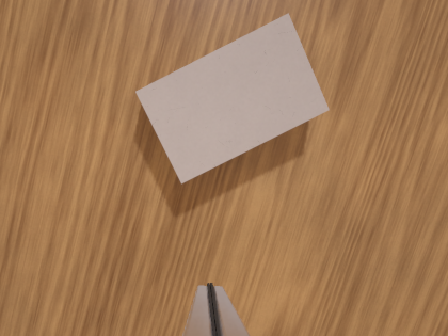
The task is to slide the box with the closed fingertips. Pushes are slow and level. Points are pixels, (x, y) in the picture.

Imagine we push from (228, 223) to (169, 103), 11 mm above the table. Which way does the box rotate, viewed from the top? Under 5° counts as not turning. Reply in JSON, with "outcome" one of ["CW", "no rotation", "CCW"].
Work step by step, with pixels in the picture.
In the picture, it goes mostly up.
The center of mass is at (229, 104).
The push's line passes left of the center of mass.
Pushing up, left of the center of mass, turns it clockwise.
Answer: {"outcome": "CW"}
